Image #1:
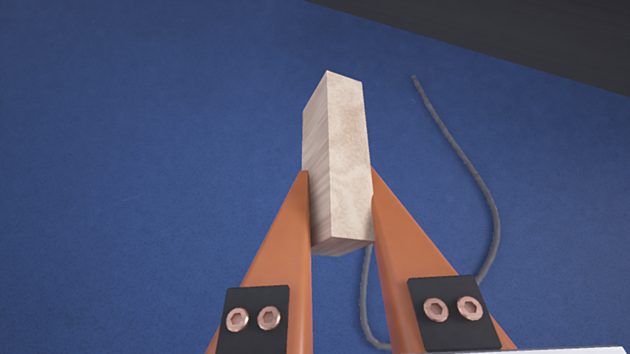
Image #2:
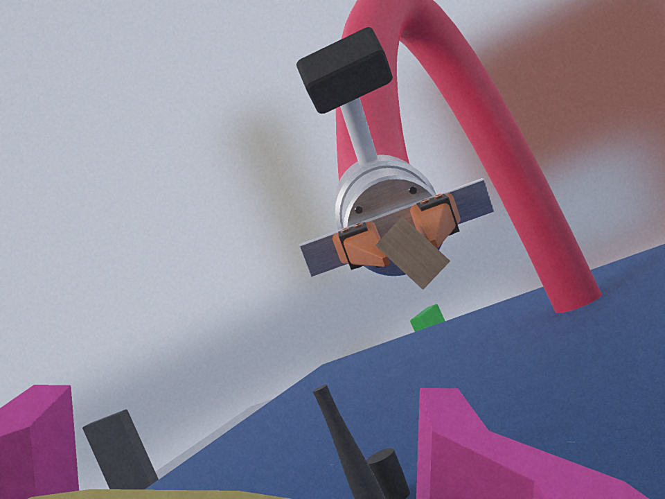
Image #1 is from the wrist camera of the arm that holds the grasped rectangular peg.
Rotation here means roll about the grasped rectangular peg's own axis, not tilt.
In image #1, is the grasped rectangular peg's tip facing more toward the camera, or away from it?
Away

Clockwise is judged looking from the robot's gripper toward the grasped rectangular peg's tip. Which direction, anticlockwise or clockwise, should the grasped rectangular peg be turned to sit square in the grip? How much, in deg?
27° anticlockwise

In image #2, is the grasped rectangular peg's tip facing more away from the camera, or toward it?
Toward

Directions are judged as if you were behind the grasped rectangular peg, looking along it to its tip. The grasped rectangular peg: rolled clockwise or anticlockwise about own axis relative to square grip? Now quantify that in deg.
27° clockwise
